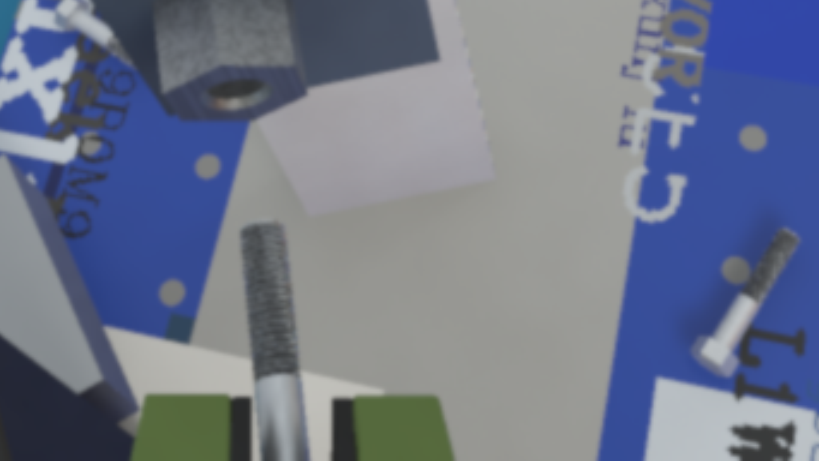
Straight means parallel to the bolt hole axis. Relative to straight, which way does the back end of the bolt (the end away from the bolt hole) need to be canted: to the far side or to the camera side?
Far side
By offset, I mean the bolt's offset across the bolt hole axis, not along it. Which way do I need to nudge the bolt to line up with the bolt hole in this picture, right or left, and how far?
Left, 1 mm
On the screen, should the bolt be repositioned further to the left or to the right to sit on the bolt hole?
It should be repositioned further to the left.
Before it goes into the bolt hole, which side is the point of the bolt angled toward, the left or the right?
It's angled toward the right.
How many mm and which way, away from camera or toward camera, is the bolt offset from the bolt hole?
1 mm toward the camera.
